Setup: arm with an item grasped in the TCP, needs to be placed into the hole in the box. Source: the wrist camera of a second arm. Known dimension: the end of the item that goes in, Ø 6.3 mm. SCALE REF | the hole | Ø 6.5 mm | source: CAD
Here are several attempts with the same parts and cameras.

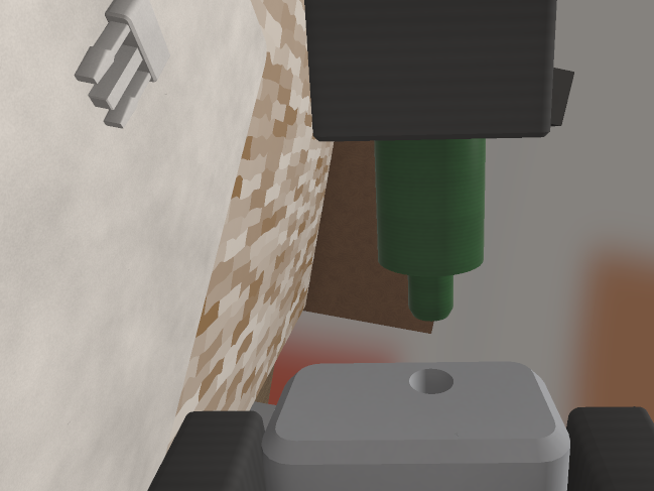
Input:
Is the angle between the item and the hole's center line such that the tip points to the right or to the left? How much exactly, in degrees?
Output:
0°
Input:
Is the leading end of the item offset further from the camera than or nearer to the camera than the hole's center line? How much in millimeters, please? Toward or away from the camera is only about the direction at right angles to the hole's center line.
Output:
0.0 mm
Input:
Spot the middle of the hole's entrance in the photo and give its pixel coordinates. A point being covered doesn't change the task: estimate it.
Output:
(431, 380)
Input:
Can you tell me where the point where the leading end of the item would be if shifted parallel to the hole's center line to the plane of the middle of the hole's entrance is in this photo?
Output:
(431, 380)
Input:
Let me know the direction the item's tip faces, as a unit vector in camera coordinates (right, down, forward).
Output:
[0.02, 0.97, 0.24]

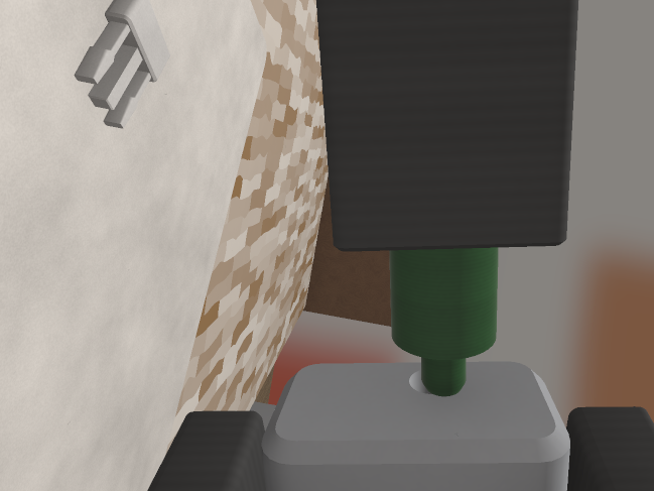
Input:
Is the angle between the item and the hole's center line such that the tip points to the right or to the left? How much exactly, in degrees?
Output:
0°
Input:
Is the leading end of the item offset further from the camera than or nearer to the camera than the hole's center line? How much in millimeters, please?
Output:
1.8 mm nearer
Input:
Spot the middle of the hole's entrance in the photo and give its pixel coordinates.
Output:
(431, 380)
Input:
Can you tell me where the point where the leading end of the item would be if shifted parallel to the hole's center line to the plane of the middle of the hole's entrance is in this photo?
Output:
(443, 388)
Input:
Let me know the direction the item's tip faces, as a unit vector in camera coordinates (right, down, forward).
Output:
[0.02, 0.97, 0.23]

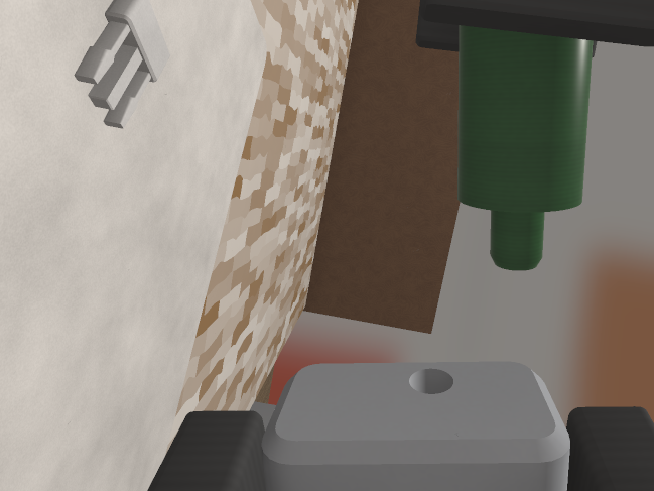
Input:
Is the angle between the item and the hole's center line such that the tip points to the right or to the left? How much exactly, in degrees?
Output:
0°
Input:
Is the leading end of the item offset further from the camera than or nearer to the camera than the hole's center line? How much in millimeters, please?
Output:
4.9 mm nearer
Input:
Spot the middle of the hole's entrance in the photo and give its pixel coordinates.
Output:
(431, 380)
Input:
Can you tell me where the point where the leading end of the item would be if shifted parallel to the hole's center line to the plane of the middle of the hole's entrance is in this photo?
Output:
(510, 406)
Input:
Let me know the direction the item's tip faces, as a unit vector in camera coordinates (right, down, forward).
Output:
[0.02, 0.97, 0.24]

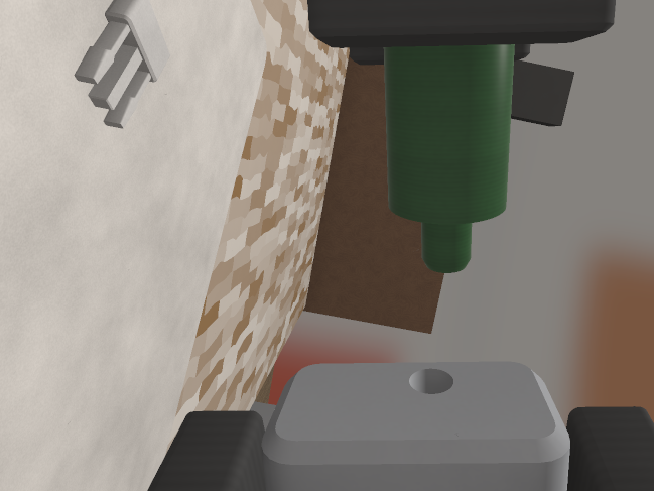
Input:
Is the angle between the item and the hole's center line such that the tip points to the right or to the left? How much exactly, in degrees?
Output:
0°
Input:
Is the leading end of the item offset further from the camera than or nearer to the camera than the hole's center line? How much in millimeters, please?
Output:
3.8 mm nearer
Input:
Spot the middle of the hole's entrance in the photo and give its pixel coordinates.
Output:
(431, 380)
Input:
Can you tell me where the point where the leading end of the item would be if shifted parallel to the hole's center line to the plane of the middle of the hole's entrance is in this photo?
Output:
(446, 396)
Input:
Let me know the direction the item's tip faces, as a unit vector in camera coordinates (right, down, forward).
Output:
[0.02, 0.94, 0.34]

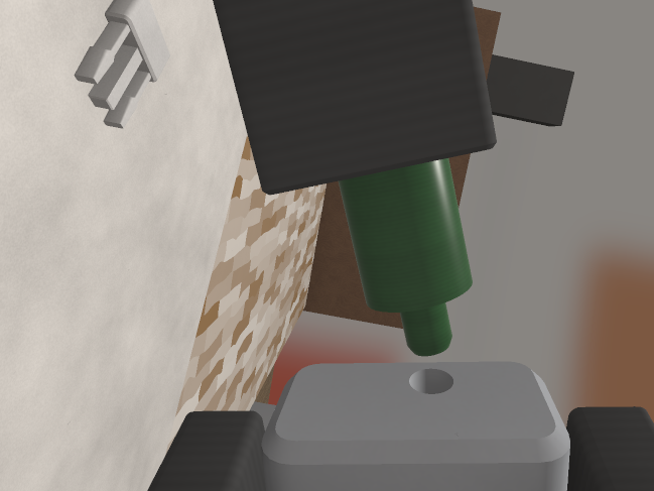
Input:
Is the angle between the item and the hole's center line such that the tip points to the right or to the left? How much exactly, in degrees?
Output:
11° right
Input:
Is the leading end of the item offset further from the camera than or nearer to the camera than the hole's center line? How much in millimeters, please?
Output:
3.4 mm nearer
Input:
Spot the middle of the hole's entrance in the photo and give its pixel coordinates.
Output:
(431, 380)
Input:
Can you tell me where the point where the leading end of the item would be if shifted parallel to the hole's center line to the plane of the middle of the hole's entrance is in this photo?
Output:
(431, 394)
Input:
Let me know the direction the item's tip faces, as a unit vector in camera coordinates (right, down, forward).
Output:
[0.21, 0.97, 0.16]

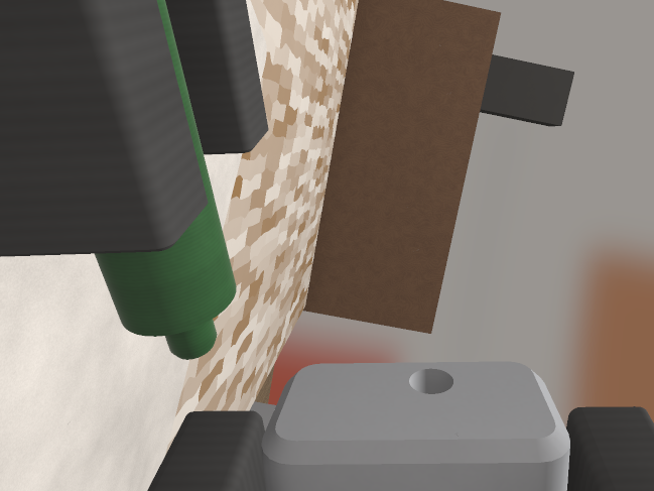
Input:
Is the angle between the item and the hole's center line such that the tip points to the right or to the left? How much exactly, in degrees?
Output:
4° right
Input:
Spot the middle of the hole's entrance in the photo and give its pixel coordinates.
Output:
(431, 380)
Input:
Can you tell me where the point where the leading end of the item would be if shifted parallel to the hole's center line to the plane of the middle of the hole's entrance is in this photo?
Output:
(201, 389)
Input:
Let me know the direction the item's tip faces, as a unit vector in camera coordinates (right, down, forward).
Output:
[0.04, 0.89, 0.46]

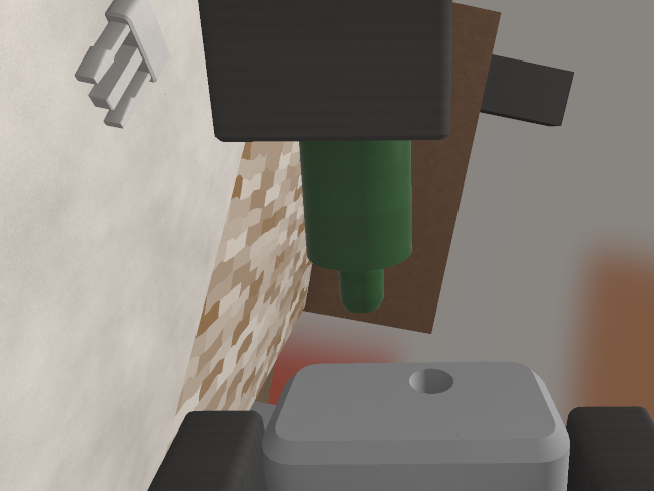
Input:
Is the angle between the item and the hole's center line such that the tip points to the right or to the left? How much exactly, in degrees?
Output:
0°
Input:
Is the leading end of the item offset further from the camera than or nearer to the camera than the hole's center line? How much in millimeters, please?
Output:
1.6 mm further
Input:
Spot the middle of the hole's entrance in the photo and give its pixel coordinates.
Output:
(431, 380)
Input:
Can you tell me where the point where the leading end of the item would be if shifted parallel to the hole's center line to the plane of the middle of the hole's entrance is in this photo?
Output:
(365, 376)
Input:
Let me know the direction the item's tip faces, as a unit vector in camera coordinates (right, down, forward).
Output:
[0.01, 0.96, 0.29]

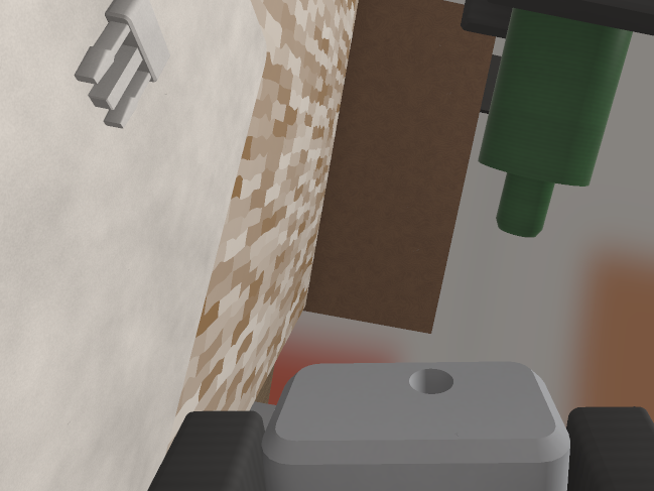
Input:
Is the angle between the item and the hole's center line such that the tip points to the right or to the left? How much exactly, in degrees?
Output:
12° left
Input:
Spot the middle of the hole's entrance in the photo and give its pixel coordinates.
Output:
(431, 380)
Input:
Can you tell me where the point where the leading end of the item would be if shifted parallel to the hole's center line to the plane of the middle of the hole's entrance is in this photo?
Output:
(511, 379)
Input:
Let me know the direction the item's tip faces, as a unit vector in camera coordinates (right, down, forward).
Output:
[-0.18, 0.95, 0.25]
